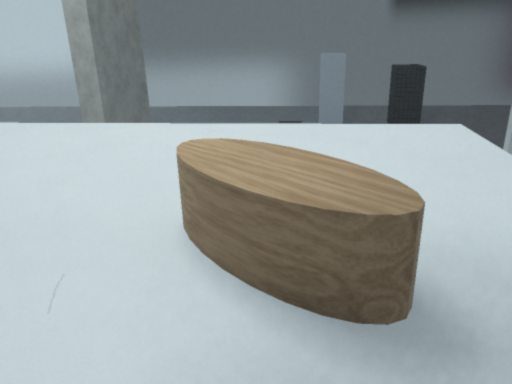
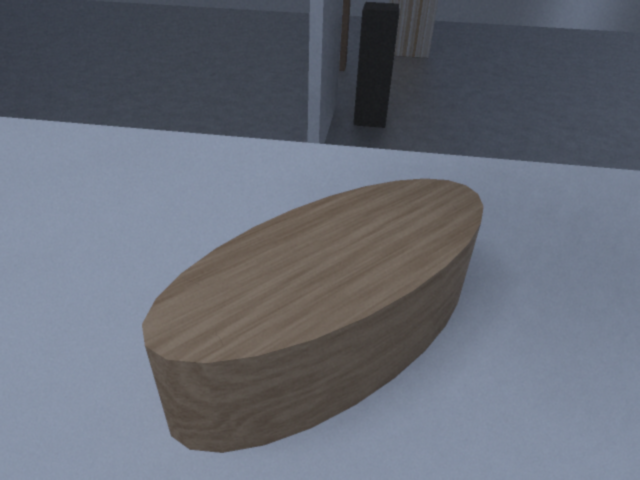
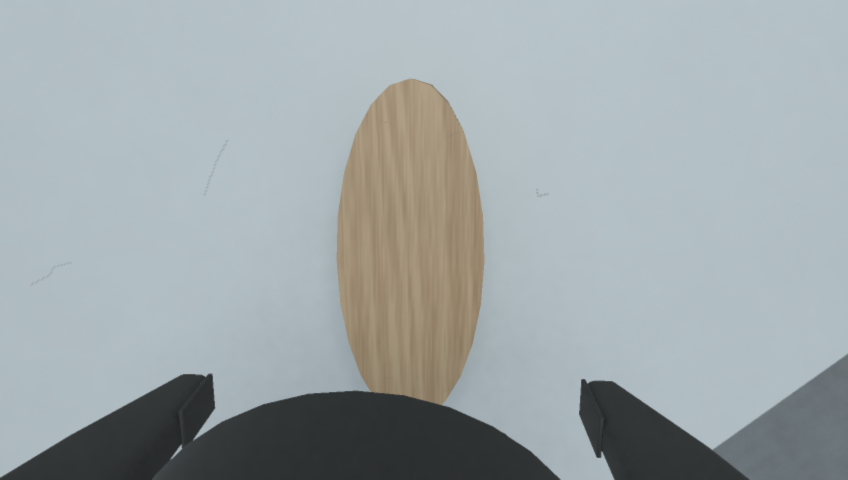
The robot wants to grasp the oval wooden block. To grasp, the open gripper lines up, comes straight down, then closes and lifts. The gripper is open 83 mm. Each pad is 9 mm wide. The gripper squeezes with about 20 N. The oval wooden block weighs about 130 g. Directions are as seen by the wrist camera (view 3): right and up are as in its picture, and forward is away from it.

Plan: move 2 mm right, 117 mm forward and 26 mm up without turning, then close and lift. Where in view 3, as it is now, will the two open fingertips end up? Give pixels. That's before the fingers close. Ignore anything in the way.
[310, 260] and [515, 262]

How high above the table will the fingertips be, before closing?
16 mm

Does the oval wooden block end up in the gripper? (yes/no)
yes
